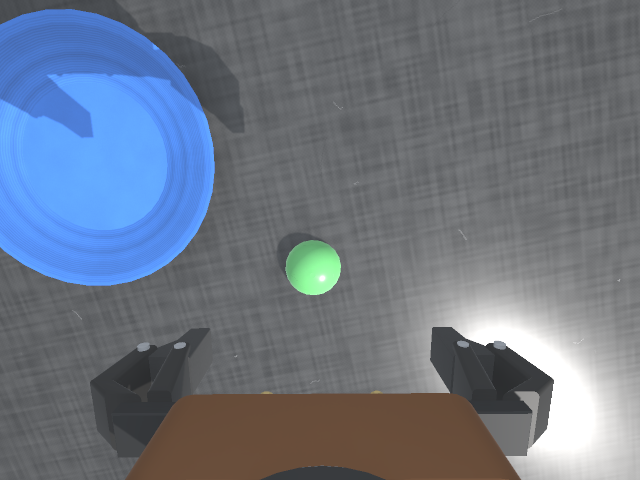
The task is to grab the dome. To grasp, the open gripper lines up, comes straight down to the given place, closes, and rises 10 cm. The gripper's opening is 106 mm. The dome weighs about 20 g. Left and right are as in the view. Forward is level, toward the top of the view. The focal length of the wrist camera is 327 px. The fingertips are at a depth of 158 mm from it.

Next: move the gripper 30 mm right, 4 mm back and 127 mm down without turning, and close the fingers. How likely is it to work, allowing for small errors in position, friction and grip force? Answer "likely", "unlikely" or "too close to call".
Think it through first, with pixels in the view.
Open fingertips: [294, 275] and [416, 274]
Their height above the table: 18 mm
Way in: a finger hits the dome at [293, 274].
Answer: unlikely

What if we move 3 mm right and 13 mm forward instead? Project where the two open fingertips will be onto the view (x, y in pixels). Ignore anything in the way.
[217, 320] and [439, 319]

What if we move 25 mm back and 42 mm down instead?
[236, 347] and [406, 346]

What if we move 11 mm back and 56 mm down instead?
[240, 318] and [401, 317]

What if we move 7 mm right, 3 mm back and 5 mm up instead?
[223, 356] and [449, 355]
